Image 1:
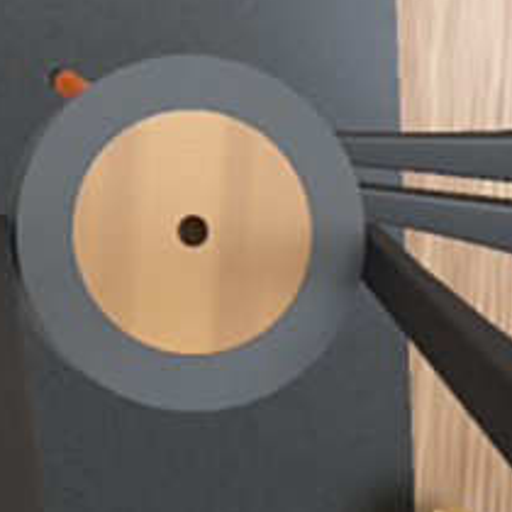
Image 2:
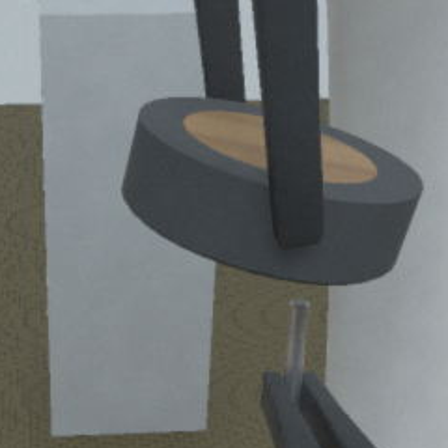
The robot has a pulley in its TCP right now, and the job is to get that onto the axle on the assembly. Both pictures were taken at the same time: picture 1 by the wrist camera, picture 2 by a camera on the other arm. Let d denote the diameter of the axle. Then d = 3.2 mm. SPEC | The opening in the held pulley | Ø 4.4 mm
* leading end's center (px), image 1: (166, 231)
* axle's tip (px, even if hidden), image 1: (185, 169)
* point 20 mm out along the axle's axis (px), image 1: (216, 191)
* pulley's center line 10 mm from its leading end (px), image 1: (185, 231)
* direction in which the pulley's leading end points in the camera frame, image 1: [-0.08, 0.08, 0.99]
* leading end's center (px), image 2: (256, 222)
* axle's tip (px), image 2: (299, 302)
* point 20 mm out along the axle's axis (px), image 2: (309, 189)
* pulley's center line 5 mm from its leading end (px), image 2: (264, 195)
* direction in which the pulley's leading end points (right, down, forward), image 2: [-0.21, 0.88, 0.43]
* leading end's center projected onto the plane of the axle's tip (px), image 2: (252, 291)
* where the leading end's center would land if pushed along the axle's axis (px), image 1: (149, 214)
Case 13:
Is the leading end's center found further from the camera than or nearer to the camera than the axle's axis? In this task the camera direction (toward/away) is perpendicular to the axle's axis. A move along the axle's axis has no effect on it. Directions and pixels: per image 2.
further
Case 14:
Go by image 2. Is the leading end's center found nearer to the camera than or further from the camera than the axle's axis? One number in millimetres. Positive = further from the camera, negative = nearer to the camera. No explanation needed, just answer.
+3.2
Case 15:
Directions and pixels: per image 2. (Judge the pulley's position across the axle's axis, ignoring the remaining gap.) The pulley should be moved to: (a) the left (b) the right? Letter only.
b
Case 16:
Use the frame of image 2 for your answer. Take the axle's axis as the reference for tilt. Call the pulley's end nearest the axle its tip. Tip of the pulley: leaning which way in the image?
Left
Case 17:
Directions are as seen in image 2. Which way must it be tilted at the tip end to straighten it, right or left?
right
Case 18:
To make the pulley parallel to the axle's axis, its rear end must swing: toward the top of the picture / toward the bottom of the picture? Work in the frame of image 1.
down
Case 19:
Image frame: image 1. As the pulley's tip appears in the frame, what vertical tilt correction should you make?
Tip tilted up
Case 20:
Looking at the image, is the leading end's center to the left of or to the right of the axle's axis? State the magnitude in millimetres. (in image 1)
left, 5.3 mm
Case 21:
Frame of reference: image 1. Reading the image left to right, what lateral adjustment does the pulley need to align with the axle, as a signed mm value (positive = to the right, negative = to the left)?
+5.3 mm
